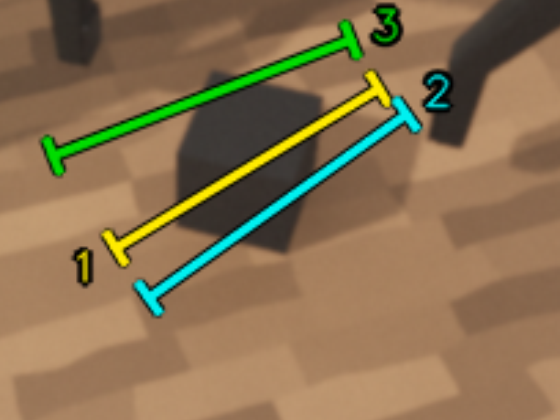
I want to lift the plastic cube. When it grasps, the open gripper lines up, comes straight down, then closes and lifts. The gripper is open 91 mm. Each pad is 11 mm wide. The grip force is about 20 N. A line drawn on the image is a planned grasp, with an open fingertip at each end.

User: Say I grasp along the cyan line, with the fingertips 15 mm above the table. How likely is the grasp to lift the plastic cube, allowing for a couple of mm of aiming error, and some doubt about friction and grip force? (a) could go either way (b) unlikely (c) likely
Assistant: b
